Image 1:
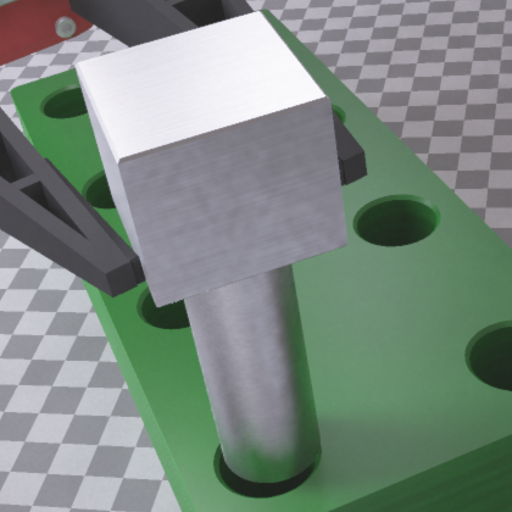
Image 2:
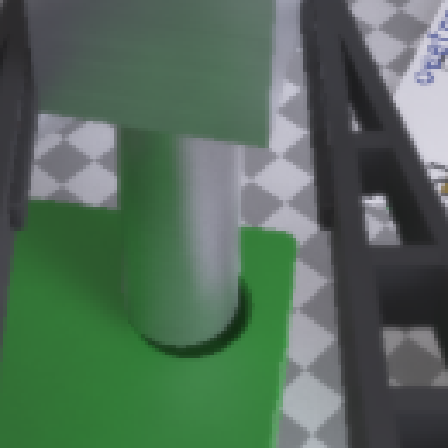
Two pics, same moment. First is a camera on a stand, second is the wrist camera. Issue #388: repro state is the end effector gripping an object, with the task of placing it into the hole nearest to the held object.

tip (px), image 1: [271, 443]
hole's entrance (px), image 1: [267, 455]
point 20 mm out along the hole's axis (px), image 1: [248, 376]
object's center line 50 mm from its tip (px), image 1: [225, 226]
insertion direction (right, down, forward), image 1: [0.15, 0.78, 0.61]
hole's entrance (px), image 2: [189, 304]
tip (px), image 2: [180, 298]
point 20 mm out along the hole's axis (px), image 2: [189, 223]
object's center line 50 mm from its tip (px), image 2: [177, 59]
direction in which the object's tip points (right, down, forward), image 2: [0.00, 0.75, 0.66]
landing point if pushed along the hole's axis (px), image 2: [180, 305]
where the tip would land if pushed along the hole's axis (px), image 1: [273, 451]
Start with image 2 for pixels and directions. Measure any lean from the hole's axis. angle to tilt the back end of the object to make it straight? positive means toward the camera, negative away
+2°
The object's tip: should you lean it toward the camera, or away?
away
